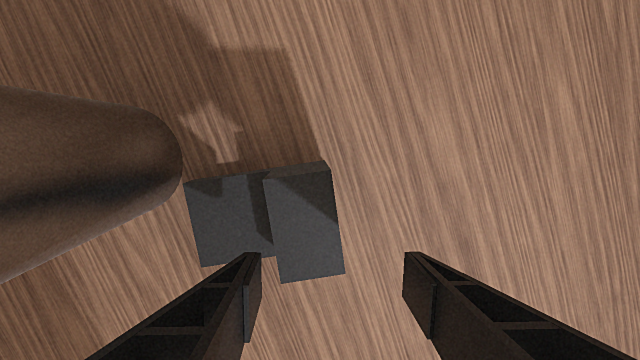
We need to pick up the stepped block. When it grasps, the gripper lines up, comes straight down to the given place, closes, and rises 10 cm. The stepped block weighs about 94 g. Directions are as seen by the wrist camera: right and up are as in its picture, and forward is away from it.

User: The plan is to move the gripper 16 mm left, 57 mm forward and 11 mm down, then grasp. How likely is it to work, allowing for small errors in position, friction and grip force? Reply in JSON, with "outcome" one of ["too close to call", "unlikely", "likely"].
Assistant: {"outcome": "too close to call"}
